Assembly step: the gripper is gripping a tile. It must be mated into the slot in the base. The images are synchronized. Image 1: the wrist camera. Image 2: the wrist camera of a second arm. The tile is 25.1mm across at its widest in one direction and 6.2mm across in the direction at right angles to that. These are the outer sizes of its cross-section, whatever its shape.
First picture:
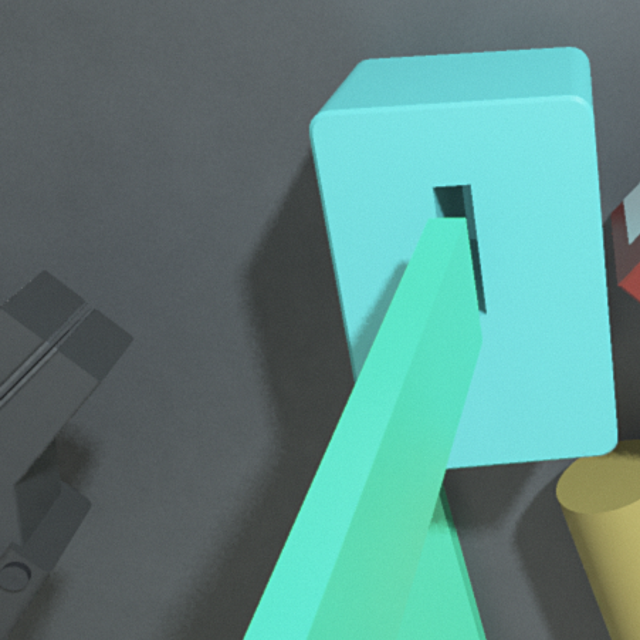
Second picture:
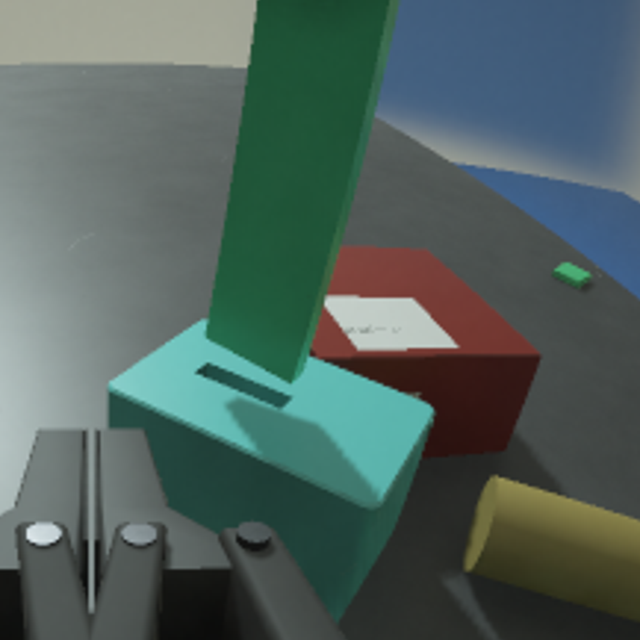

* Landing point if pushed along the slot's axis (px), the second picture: (248, 386)
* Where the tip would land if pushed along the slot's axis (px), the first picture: (461, 260)
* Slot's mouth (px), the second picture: (243, 384)
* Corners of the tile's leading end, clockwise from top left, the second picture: (204, 338), (217, 327), (303, 372), (291, 385)
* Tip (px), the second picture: (253, 355)
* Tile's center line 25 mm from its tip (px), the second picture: (273, 270)
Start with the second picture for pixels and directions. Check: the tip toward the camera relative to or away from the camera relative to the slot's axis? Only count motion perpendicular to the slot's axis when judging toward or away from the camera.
Toward
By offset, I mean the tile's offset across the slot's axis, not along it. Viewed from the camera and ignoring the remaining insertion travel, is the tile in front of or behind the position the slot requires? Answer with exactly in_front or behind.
in_front
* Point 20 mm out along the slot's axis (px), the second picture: (252, 314)
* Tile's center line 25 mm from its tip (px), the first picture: (426, 366)
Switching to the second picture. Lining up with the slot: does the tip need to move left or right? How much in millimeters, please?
Left, 1.5 mm
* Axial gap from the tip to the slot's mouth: 9.4 mm
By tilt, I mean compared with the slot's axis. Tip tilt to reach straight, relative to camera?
8.8° toward the camera.
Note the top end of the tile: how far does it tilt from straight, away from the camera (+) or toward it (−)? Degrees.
-8.8°
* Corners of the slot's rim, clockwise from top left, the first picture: (432, 186), (470, 184), (487, 314), (450, 317)
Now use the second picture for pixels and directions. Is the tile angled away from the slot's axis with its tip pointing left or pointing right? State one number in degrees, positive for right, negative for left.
-4.4
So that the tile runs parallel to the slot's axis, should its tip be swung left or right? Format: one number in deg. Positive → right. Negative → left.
4.4
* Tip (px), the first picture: (456, 281)
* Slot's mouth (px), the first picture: (460, 252)
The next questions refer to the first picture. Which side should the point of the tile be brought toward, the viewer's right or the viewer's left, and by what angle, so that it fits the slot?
The viewer's left, 3.3°
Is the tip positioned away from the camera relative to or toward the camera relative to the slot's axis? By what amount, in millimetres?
Away, 1.5 mm
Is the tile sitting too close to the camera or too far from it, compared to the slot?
Too far
